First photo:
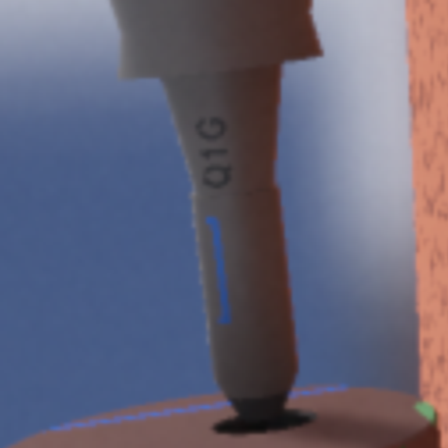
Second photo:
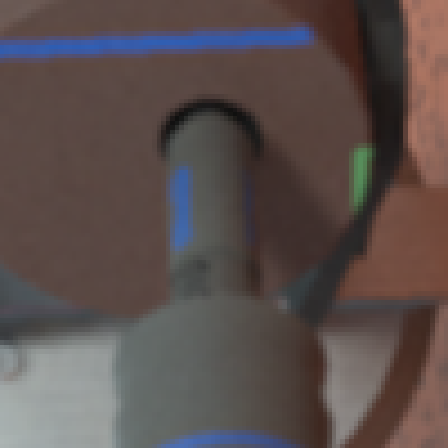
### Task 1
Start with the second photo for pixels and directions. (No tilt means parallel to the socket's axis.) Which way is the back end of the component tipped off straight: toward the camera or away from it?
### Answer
The back end is tipped away from the camera.
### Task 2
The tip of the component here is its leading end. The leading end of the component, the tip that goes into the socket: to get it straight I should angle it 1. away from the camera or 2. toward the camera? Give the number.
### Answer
1
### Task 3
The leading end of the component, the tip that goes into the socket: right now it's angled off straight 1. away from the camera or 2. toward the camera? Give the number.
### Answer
2
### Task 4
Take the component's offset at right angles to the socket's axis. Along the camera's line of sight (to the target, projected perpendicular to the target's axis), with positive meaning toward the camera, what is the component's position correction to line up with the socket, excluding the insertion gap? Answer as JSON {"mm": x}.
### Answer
{"mm": -1.9}
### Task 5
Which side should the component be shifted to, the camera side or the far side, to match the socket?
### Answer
The far side, 1.9 mm.
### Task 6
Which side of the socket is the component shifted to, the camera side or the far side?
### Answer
The camera side, 1.9 mm.
